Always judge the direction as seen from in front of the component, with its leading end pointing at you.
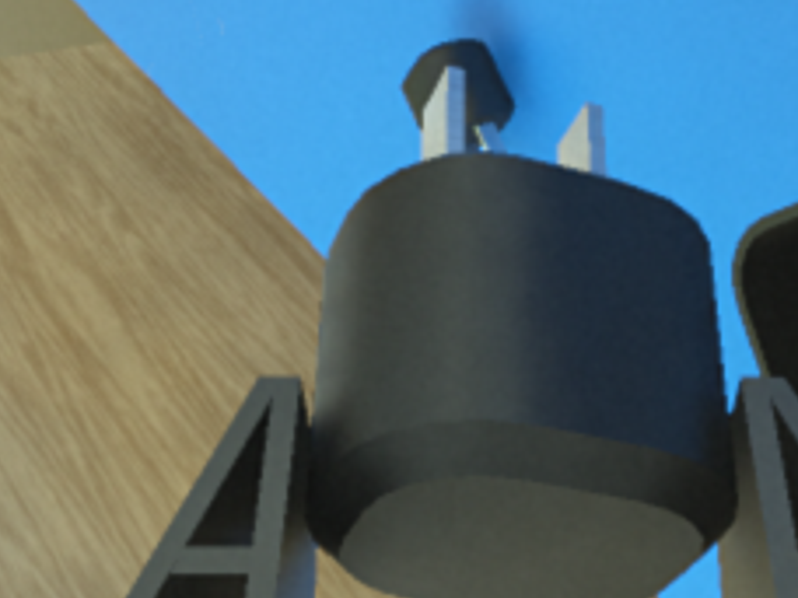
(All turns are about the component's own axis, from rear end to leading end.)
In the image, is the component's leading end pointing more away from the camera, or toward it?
away

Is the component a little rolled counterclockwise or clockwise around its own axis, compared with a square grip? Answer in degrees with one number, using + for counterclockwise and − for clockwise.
21
